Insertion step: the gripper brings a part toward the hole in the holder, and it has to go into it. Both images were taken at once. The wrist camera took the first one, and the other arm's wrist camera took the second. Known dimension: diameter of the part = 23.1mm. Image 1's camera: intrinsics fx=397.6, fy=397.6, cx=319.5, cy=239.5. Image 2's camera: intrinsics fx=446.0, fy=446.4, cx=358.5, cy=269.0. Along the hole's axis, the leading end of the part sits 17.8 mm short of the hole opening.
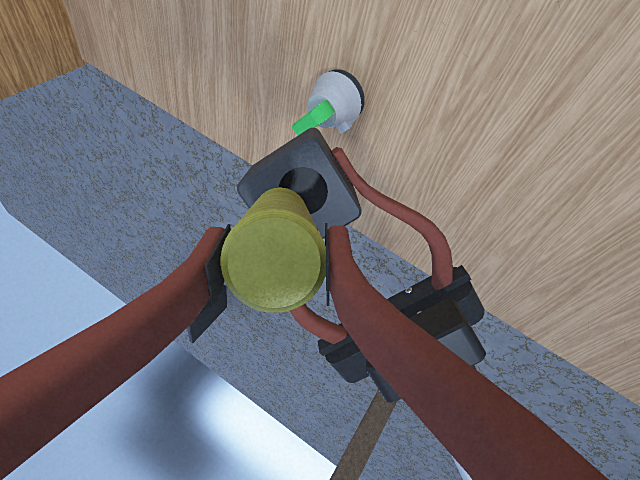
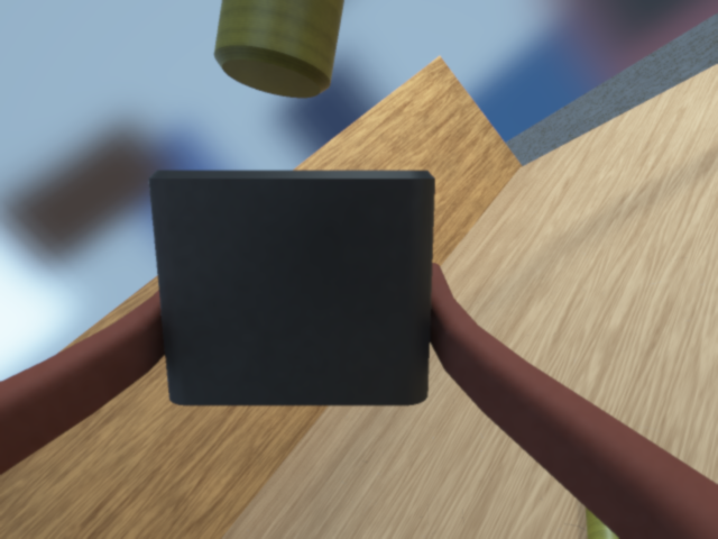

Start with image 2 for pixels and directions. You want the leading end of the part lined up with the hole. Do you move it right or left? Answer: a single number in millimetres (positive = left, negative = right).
-10

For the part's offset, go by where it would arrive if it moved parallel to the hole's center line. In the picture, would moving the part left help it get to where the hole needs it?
No

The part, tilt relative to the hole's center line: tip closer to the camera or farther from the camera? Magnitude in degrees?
6° closer

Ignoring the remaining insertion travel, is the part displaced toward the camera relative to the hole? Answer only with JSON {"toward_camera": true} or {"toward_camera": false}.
{"toward_camera": false}

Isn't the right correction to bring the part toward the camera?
Yes
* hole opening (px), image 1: (303, 191)
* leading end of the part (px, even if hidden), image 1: (280, 214)
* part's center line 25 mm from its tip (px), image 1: (279, 221)
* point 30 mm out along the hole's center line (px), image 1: (300, 211)
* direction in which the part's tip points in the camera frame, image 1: [-0.08, -0.18, 0.98]
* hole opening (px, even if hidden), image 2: (326, 171)
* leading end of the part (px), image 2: (272, 80)
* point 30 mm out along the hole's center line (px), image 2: (323, 13)
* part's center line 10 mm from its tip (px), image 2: (280, 29)
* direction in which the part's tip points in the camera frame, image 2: [-0.17, 0.98, 0.07]
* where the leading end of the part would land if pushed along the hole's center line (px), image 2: (275, 171)
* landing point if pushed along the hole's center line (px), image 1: (283, 202)
